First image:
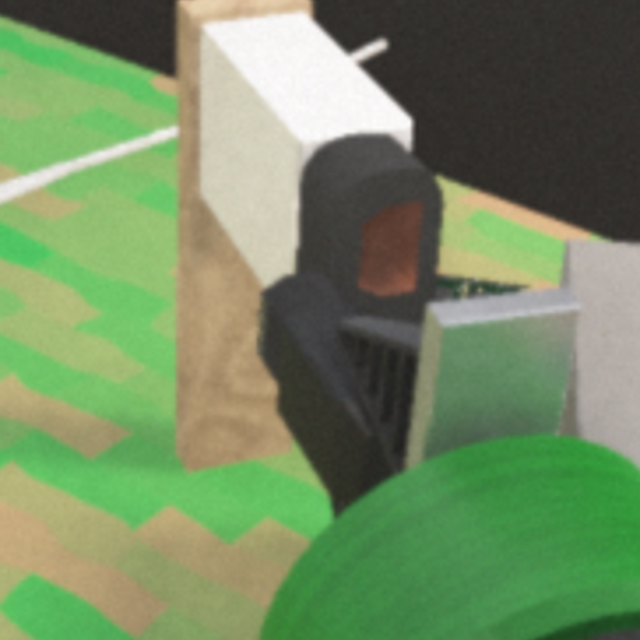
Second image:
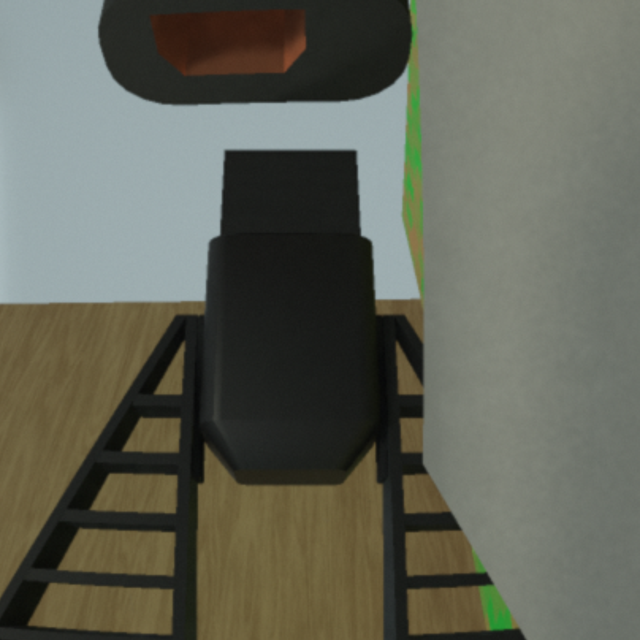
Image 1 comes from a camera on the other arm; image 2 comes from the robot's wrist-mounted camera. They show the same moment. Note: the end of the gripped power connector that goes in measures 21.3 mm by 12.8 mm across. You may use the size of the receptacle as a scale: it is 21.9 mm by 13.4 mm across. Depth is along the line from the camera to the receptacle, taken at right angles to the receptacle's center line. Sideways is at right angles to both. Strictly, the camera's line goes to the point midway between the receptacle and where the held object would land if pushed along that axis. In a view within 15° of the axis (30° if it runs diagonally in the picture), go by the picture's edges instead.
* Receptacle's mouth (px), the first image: (390, 251)
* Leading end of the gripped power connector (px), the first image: (287, 317)
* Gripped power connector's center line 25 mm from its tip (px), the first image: (333, 384)
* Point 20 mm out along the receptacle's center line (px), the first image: (430, 299)
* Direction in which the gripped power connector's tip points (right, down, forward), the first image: [-0.30, -0.45, 0.84]
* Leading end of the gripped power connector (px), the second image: (290, 171)
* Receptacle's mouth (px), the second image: (230, 43)
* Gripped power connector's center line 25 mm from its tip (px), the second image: (290, 306)
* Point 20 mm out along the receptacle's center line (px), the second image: (223, 152)
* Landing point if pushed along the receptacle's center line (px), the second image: (290, 144)
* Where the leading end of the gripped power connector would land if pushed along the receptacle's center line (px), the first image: (277, 303)
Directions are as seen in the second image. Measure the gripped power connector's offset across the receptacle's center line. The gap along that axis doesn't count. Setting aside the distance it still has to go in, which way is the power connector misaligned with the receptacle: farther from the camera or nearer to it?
Farther
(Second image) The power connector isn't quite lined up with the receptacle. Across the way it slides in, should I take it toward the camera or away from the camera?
toward
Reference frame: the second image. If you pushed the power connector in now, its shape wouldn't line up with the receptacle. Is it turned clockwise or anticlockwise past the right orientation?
It's turned clockwise past it.
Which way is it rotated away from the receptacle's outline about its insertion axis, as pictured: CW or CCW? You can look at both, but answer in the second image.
CW
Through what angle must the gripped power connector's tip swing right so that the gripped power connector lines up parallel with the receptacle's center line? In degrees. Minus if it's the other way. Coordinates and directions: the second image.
0
